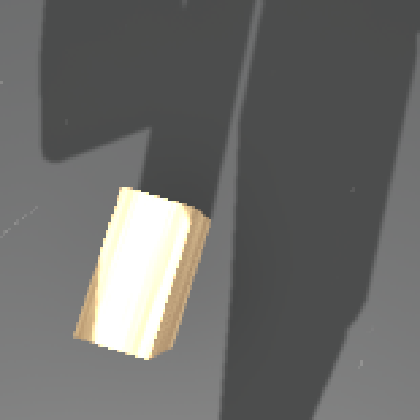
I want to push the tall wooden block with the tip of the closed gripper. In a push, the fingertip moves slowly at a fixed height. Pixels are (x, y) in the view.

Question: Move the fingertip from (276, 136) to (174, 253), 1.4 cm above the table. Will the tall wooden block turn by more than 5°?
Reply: No
